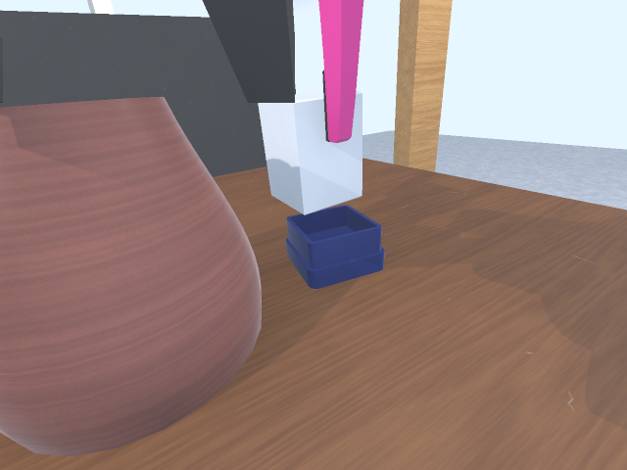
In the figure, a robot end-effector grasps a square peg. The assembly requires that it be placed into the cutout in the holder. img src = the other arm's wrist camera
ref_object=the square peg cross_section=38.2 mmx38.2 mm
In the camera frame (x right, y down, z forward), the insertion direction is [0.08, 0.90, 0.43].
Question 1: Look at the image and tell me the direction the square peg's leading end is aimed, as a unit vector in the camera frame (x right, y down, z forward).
[0.08, 0.88, 0.47]
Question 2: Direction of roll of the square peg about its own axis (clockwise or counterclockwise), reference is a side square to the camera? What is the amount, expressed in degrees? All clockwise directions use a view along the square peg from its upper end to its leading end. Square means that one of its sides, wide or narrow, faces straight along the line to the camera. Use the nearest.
counterclockwise, 31°
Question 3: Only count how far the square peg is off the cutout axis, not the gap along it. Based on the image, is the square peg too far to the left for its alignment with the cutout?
Yes
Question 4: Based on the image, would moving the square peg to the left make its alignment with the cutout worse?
Yes
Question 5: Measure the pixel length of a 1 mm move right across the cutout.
1.7
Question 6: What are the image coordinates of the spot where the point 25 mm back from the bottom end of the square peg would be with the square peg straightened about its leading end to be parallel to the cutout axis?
(312, 153)
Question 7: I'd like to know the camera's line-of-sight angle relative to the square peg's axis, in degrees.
69°
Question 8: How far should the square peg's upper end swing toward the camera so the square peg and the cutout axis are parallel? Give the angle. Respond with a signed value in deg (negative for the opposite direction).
-3
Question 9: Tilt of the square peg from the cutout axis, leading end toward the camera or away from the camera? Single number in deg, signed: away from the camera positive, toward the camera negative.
3
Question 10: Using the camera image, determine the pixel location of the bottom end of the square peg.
(315, 196)
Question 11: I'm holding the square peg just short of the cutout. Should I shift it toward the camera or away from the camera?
I should shift it toward the camera.
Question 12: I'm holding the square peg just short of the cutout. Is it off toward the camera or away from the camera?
It's off away from the camera.
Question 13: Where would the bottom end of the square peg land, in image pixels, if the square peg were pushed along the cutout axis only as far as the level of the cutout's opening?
(316, 218)
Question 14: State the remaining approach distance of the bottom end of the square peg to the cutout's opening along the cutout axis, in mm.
14 mm
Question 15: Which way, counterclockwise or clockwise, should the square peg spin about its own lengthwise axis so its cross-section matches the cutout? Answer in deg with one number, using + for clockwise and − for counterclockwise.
11
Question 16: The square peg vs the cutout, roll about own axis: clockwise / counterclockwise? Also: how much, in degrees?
counterclockwise, 11°
